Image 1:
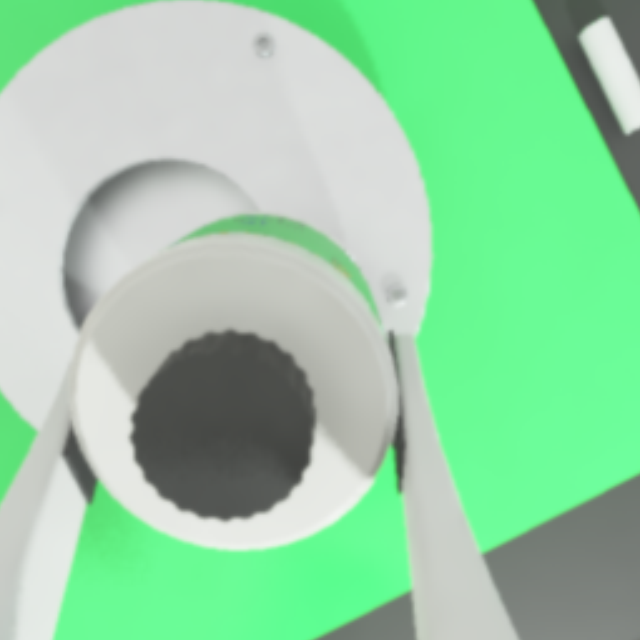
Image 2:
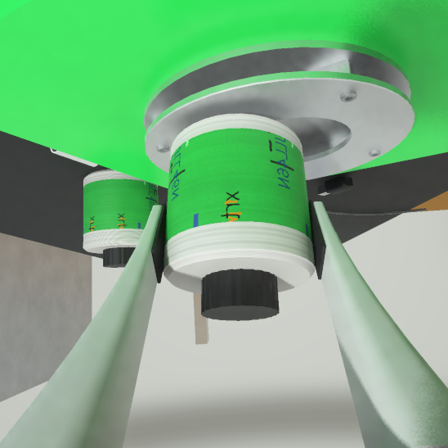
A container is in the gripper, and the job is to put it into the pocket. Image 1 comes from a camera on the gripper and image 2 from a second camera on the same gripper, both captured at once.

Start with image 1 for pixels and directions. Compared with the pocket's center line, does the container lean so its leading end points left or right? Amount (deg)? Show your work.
Leading end at (263, 327)
50 mm back along its center line: (236, 401)
If it were straight, that would be at (218, 331)
The difference has a component of 15.7 px right
At about 5.96 px/mm, that's 15.7 / 5.96 = 2.6 mm
Its back end leans asin(2.6 / 50) = 3° that way, so its leading end points left
Answer: left, 3 degrees

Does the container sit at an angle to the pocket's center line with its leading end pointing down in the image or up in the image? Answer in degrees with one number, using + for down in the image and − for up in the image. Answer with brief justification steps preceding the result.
Leading end at (263, 327)
50 mm back along its center line: (236, 401)
If it were straight, that would be at (218, 331)
The difference has a component of 70.2 px down in the image
At about 6.01 px/mm, that's 70.2 / 6.01 = 11.7 mm
Its back end leans asin(11.7 / 50) = 14° that way, so its leading end points up in the image
Answer: -14

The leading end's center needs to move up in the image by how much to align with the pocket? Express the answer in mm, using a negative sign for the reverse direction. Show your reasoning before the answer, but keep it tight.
Leading end at (263, 327), pocket at (167, 272)
Gap along the axis ≈ 7.8 mm
Pushed straight in, it lands at (268, 327)
Its miss has a component of 55.3 px down in the image
Scale that way ≈ 4.06 px/mm
Offset = 55.3 / 4.06 = 13.6 mm
Answer: 13.6

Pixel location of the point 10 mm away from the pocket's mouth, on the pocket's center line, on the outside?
(154, 269)

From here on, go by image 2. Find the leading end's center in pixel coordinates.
(236, 153)

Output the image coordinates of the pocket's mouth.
(289, 144)

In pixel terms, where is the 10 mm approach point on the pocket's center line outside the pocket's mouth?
(291, 165)

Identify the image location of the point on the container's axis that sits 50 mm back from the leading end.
(239, 268)

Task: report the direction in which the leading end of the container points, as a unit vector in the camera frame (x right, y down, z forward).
[-0.02, -0.91, 0.41]

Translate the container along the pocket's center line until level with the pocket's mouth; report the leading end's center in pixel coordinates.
(235, 135)
